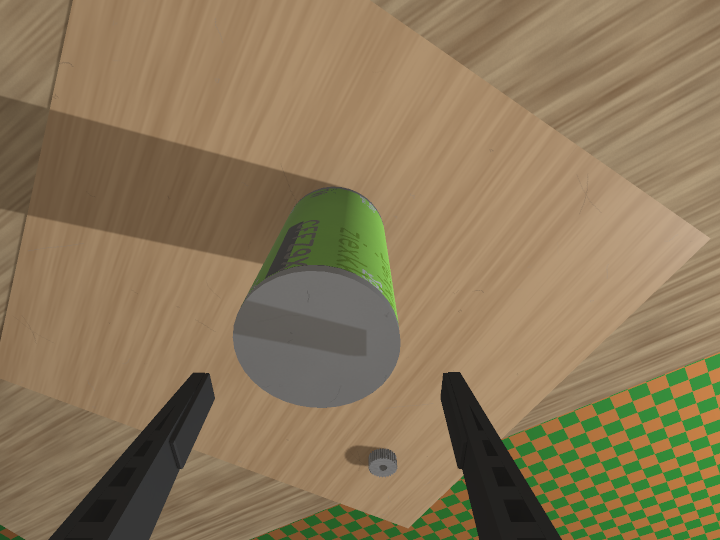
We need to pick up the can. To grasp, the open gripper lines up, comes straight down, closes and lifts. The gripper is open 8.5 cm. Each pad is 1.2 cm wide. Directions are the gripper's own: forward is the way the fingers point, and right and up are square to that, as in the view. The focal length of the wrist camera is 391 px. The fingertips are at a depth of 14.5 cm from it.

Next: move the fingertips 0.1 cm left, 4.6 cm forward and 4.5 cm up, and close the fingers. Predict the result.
It slips out as the fingers close.

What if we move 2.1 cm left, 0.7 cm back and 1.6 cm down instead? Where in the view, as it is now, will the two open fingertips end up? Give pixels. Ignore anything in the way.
(158, 430) and (385, 430)

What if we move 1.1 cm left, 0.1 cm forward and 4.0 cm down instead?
(204, 457) and (406, 456)

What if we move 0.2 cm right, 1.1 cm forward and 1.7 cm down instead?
(234, 397) and (438, 397)

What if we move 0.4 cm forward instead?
(216, 378) and (439, 378)
